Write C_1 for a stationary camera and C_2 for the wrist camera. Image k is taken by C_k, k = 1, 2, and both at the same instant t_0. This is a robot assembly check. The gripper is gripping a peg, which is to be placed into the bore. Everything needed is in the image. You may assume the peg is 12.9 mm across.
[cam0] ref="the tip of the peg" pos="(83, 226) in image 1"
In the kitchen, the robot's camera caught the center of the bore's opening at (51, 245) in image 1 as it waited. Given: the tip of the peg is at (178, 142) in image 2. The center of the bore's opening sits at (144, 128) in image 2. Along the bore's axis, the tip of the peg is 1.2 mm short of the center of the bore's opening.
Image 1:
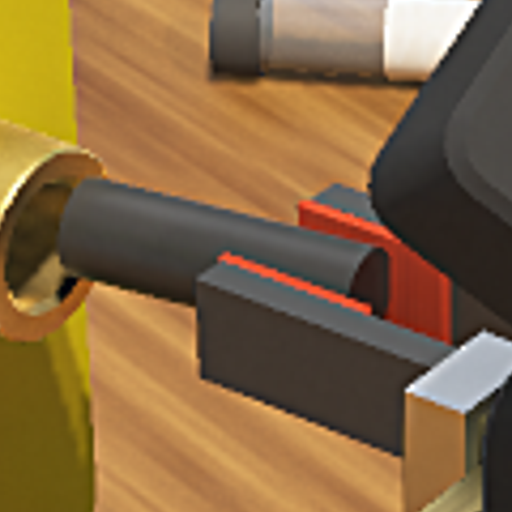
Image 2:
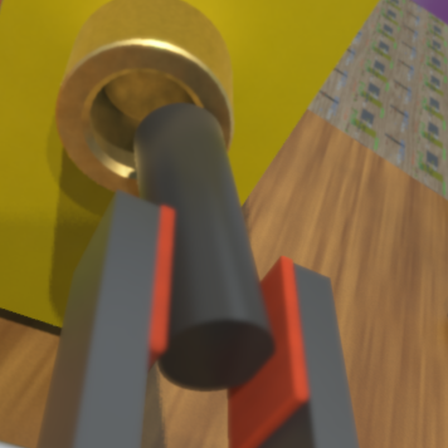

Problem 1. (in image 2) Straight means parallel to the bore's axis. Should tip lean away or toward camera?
away
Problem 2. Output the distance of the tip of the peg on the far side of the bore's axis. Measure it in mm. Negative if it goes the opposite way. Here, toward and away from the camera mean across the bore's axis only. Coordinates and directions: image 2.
+1
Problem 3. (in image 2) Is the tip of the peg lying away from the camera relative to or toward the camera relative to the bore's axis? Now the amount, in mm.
Away, 1 mm
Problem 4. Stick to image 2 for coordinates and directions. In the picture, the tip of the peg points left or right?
left
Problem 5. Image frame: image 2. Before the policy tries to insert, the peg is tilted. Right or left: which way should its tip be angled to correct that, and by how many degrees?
Right, 9 degrees
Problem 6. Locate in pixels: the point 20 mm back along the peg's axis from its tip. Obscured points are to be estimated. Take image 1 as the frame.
(226, 262)
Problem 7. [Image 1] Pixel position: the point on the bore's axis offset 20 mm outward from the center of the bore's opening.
(179, 295)
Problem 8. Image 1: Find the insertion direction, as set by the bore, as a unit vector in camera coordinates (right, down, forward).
[-0.71, -0.25, 0.66]
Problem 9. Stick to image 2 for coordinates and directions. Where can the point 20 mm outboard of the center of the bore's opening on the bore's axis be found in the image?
(133, 212)
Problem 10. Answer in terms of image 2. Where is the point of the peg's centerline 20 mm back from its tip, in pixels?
(195, 236)
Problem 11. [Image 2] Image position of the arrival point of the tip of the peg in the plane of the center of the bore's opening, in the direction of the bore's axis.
(178, 138)
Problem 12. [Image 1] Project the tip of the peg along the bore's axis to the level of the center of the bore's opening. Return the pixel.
(76, 223)
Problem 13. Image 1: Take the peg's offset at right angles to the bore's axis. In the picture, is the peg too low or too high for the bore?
It's too high in the picture.
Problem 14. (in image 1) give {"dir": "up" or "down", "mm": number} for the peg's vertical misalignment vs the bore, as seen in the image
{"dir": "up", "mm": 4}
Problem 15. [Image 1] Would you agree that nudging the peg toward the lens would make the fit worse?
No
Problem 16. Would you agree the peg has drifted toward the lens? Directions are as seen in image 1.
No
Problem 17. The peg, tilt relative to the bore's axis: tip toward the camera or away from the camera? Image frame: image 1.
Toward
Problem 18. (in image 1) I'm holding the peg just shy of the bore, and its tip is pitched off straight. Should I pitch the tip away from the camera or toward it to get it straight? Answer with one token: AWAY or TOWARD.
AWAY
